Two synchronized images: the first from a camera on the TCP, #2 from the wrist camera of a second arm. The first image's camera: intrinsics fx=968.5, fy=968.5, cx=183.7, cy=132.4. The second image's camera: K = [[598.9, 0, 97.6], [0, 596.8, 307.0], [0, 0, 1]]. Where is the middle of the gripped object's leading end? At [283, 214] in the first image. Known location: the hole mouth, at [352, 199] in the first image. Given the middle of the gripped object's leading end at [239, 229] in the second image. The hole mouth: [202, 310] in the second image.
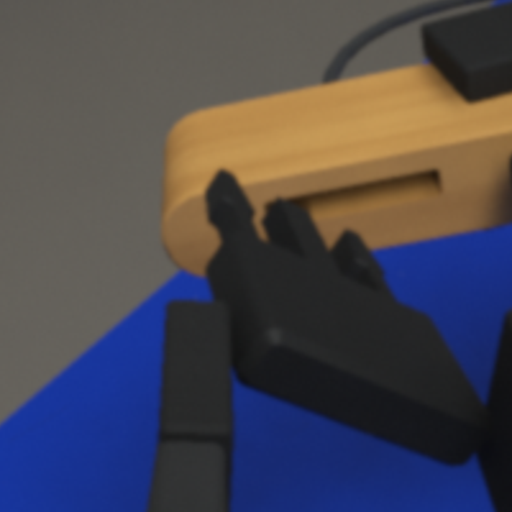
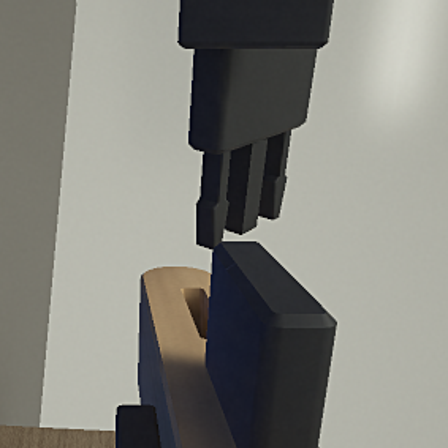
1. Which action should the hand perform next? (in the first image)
Tilt the gripped object's back end 8.7 degrees left, pivoting on its leading end. Turn it 44.7 degrees counterclockwise, as seen from its back end. Shift the gripped object 9.6 mm right and 8.2 mm away from the camera. Then guide it straight in.
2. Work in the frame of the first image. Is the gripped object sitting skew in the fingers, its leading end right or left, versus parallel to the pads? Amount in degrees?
9.4 degrees left
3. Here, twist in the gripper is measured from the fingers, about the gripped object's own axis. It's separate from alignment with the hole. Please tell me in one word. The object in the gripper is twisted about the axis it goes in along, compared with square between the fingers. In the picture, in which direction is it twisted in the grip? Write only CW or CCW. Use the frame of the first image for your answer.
CW
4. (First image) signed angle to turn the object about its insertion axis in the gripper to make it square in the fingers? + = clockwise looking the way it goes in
-30.4°
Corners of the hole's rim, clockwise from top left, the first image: [262, 202], [439, 167], [443, 195], [268, 229]
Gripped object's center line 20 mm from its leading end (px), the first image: [326, 305]
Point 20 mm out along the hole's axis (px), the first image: [376, 281]
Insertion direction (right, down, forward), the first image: [0.00, -0.46, 0.89]
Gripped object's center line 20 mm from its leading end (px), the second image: [251, 123]
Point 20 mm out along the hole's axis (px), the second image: [209, 202]
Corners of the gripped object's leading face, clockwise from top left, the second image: [195, 244], [261, 212], [279, 217], [214, 250]
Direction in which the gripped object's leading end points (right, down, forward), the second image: [0.01, 0.87, 0.49]
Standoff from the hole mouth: 12.9 mm
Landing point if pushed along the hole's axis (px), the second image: [234, 293]
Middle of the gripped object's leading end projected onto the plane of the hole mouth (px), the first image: [275, 165]
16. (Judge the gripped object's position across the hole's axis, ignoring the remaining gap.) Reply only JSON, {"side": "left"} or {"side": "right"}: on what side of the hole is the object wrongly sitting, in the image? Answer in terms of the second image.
{"side": "right"}
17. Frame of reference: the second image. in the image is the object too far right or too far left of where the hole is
too far right
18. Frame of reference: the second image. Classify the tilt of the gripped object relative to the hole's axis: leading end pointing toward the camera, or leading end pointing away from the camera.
Away
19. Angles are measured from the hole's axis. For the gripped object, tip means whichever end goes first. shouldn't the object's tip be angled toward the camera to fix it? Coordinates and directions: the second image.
yes
